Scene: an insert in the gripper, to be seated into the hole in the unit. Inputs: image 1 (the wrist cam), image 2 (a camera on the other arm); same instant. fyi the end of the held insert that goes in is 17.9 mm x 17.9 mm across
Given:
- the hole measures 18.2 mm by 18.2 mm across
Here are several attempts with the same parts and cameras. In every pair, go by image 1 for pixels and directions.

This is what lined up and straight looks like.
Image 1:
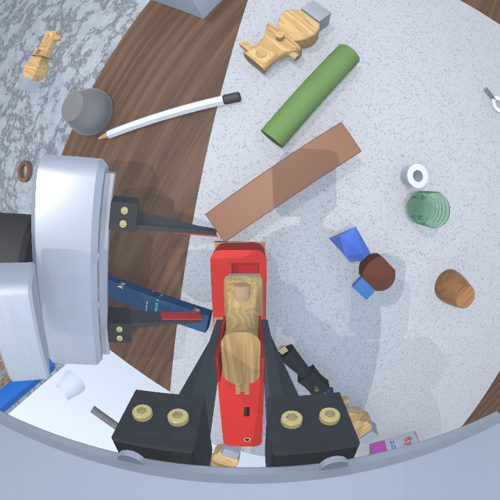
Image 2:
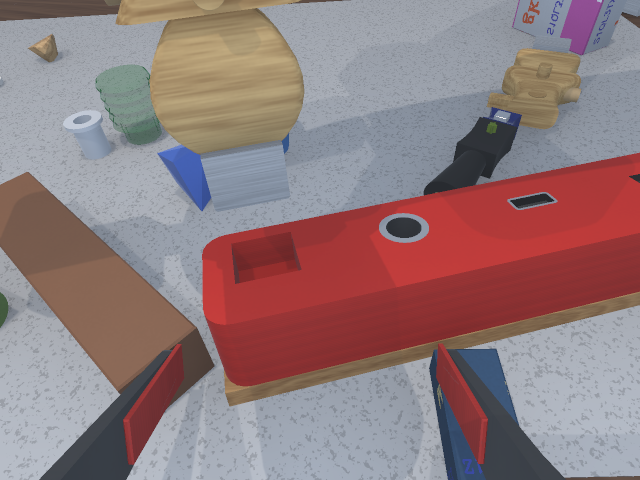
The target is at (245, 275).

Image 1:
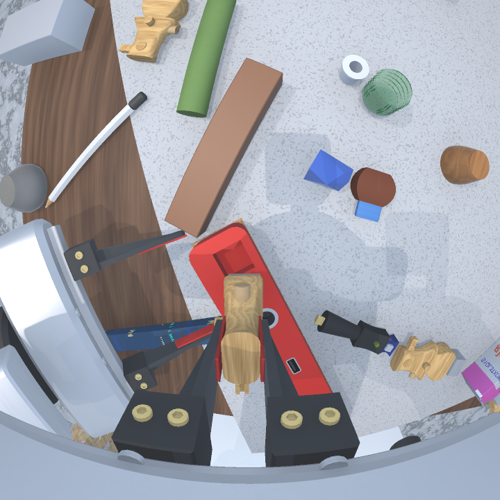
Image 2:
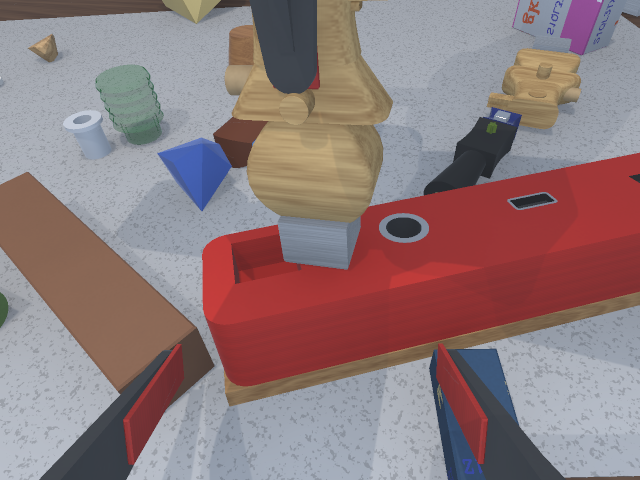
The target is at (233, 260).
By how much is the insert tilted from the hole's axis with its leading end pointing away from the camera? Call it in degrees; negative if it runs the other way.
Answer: -1

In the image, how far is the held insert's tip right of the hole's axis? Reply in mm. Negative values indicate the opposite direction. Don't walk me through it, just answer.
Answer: 6.8

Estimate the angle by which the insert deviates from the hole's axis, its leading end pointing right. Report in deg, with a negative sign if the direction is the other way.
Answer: 2

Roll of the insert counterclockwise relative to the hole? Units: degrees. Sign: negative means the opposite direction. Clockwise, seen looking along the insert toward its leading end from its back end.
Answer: -28
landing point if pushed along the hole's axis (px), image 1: (244, 287)
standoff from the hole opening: 1.1 mm

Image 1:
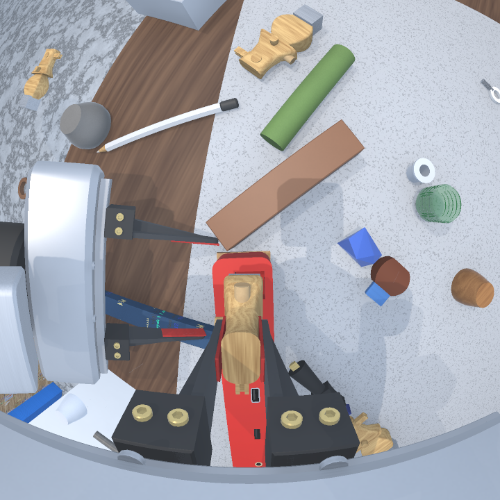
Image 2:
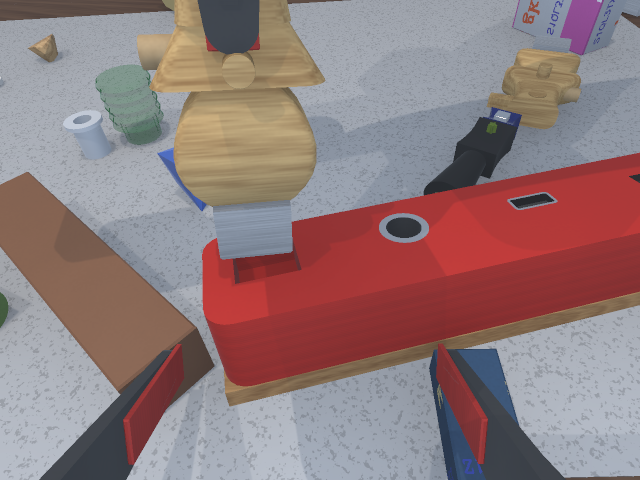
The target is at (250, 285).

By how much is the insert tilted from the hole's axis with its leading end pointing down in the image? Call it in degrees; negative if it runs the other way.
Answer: -5

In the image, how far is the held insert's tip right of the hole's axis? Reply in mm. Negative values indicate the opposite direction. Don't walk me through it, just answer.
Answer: -3.0

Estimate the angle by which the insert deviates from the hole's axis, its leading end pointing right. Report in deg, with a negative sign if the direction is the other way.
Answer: -1

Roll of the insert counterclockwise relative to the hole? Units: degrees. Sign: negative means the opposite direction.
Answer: -3
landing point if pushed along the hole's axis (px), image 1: (245, 283)
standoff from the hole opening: 9.6 mm

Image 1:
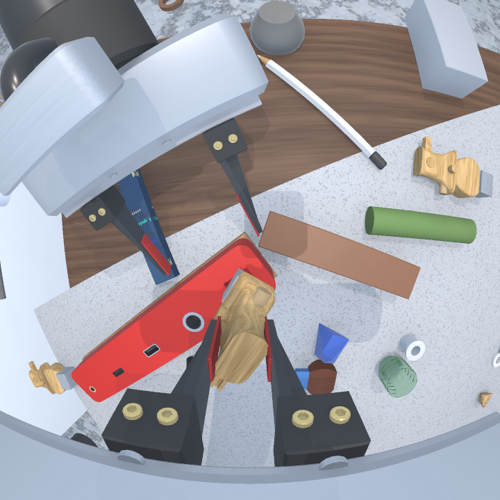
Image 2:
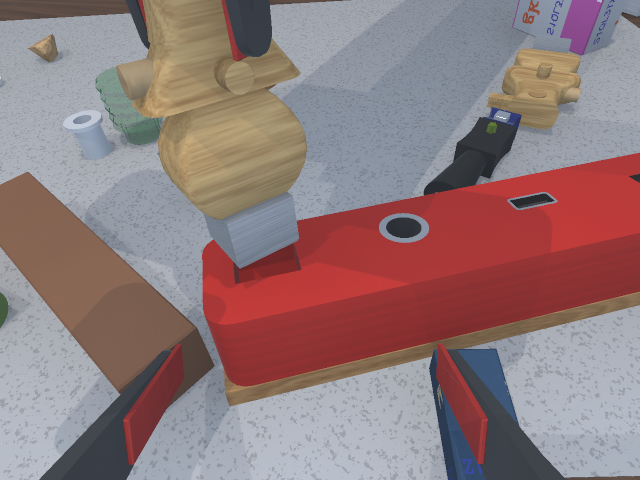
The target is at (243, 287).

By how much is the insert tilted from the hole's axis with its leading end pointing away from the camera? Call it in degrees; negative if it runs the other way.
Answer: 0

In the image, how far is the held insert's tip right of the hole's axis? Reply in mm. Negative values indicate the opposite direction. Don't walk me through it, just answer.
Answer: 0.3

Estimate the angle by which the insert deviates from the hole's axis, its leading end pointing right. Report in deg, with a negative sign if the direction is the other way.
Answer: -1

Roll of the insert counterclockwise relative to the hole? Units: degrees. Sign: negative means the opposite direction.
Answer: 22
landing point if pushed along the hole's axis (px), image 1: (244, 283)
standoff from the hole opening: 7.7 mm

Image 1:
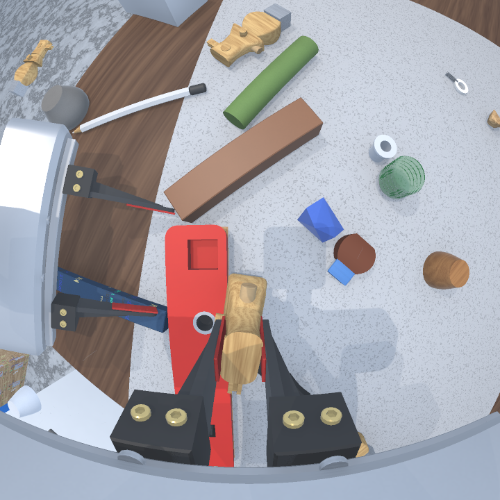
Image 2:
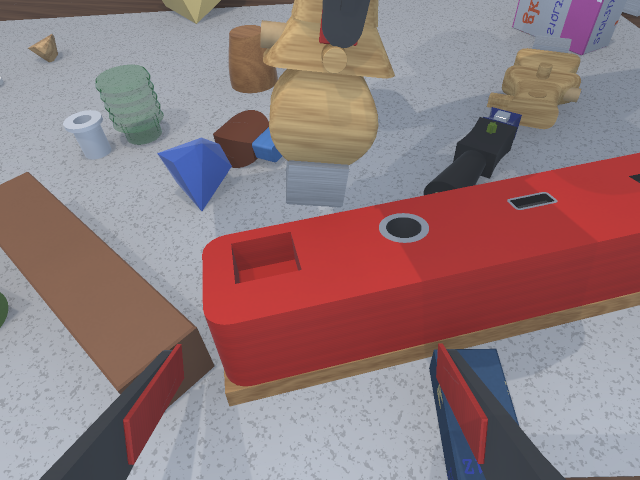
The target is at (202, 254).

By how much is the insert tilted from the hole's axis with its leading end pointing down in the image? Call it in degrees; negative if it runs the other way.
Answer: -11

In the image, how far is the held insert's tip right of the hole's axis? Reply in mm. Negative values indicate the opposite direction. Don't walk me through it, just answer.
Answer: 24.7

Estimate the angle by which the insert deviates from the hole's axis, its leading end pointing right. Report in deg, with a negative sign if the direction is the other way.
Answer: 3

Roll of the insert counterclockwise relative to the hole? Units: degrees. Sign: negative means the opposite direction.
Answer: -9
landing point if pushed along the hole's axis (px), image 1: (244, 286)
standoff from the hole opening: 3.1 mm

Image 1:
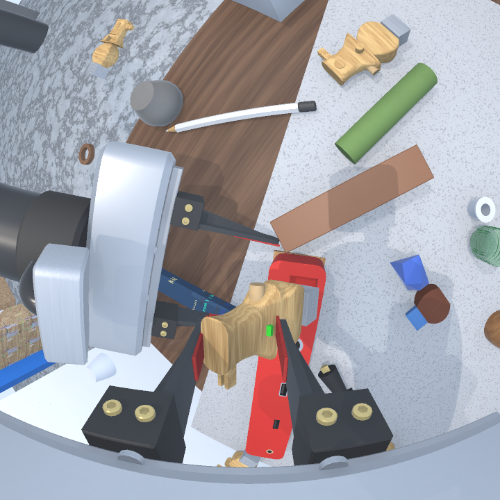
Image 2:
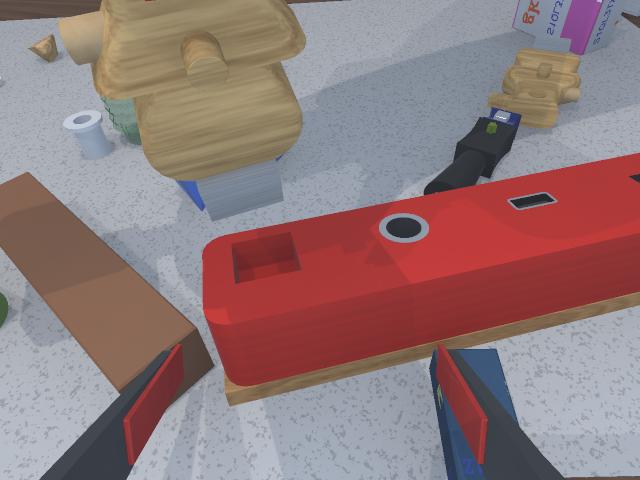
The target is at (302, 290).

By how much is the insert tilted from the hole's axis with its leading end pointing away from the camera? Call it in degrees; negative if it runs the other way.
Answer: 4

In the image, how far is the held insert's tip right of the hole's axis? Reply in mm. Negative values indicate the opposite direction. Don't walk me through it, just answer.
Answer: 1.4

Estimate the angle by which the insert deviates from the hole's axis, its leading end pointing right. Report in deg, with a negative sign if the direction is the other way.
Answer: 25

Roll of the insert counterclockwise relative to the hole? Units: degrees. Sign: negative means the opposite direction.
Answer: 5
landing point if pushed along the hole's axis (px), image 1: (304, 287)
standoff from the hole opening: 23.7 mm
